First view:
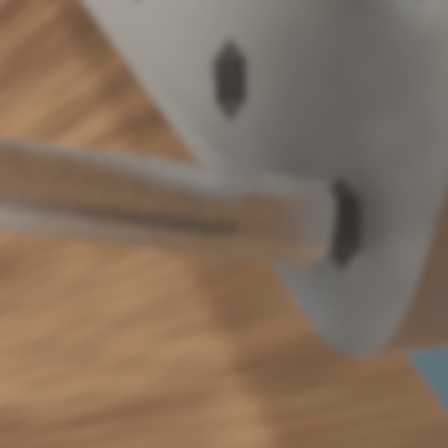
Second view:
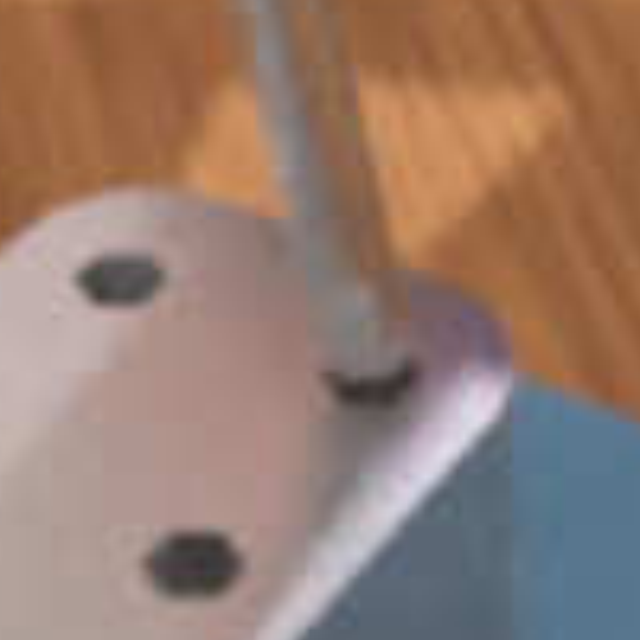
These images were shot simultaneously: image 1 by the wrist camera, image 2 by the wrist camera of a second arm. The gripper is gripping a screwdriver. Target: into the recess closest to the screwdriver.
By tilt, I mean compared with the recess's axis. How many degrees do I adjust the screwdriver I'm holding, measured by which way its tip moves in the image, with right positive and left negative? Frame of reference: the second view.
-9°

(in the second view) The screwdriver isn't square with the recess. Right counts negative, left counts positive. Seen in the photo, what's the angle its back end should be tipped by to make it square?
-9°
